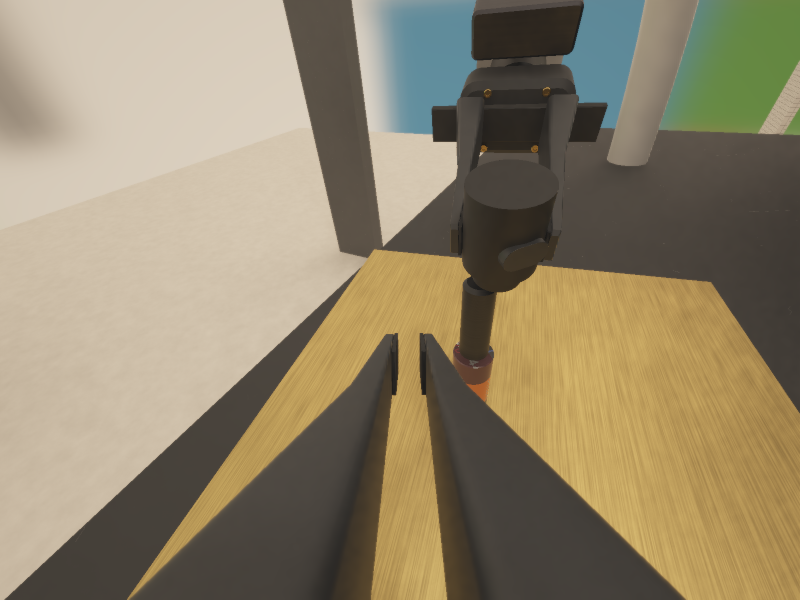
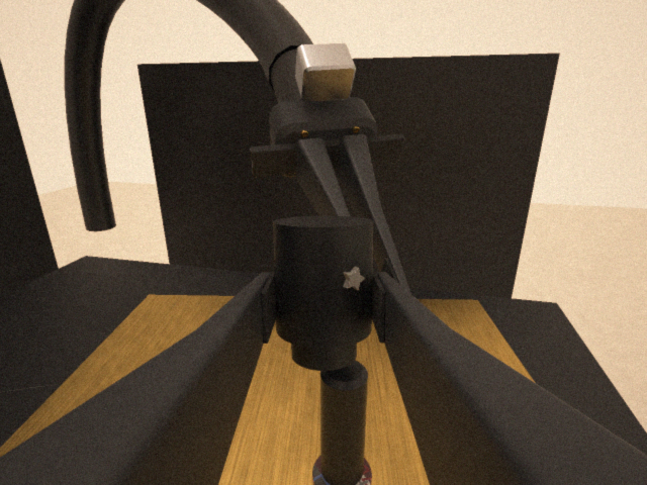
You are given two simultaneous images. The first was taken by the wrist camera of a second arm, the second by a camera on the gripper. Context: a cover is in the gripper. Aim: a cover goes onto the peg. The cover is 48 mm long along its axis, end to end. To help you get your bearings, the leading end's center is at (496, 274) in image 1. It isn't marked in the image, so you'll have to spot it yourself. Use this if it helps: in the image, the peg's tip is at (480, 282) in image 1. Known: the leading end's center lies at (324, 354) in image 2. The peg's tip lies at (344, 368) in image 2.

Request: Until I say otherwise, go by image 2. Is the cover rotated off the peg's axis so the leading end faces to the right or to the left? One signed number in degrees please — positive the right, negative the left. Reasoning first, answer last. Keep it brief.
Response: Leading end at (324, 354)
30 mm back along its center line: (323, 273)
If it were straight, that would be at (323, 279)
The difference has a component of 0.8 px to the left
At about 2.98 px/mm, that's 0.8 / 2.98 = 0.3 mm
Its top leans asin(0.3 / 30) = 1° that way, so its leading end points to the right
Final answer: 1

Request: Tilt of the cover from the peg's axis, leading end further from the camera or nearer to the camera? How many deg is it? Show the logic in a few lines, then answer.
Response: Leading end at (324, 354)
30 mm back along its center line: (323, 273)
If it were straight, that would be at (323, 279)
The difference has a component of 7.5 px further from the camera
At about 1.31 px/mm, that's 7.5 / 1.31 = 5.7 mm
Its top leans asin(5.7 / 30) = 11° that way, so its leading end points nearer to the camera
Final answer: 11 degrees nearer

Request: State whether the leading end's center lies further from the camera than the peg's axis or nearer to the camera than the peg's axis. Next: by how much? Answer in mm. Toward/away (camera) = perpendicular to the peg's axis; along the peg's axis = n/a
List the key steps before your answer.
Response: Image 2: leading end at (324, 354), peg at (344, 368)
Image 1: leading end at (496, 274), peg at (480, 282)
Let g be the gap along the axis, d the offset away from image 2's camera, and s the offset to the right in image 2
s ≈ -7.2 mm
In image 2 it looks 4.4 mm out along the axis: 0.77 g + 0.63 d + 0.02 s = 4.4
In image 1 it looks 4.0 mm out along the axis: 0.81 g - 0.58 d + 0.03 s = 4.0
Solving: g = 5.5 mm, d = 0.5 mm
Final answer: 0.5 mm further
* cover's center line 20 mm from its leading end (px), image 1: (501, 242)
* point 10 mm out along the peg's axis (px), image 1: (482, 265)
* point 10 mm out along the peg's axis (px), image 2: (344, 345)
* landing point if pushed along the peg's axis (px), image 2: (324, 367)
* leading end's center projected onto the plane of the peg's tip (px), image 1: (495, 284)
